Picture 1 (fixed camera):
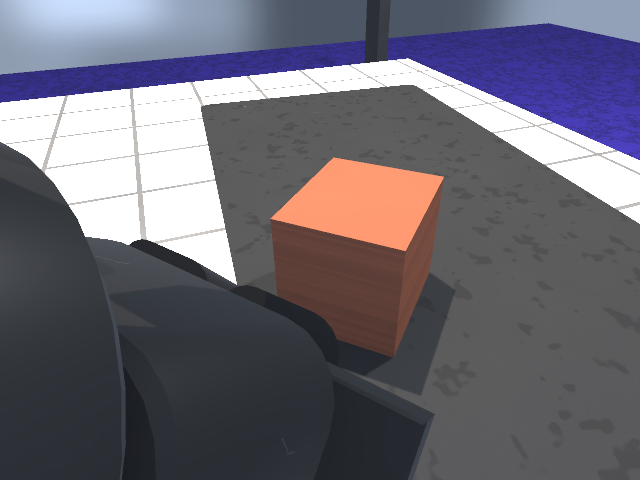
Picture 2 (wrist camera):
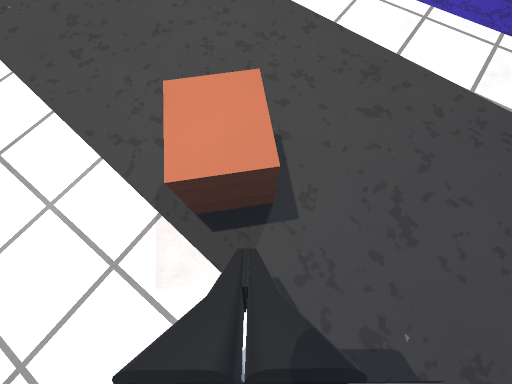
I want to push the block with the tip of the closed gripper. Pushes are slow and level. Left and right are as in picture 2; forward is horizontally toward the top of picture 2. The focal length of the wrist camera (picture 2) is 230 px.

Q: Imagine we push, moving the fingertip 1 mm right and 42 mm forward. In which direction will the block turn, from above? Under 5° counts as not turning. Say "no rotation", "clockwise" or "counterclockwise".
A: counterclockwise

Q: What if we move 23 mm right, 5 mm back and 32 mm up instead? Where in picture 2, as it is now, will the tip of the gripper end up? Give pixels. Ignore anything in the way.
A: (325, 271)

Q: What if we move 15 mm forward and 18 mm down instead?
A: (249, 232)

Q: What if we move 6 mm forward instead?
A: (247, 246)

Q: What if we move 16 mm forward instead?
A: (247, 221)

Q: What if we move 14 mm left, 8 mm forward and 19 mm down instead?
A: (221, 247)

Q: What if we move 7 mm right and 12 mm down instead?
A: (264, 262)

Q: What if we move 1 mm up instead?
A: (247, 260)

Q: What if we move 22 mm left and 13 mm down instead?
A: (202, 262)
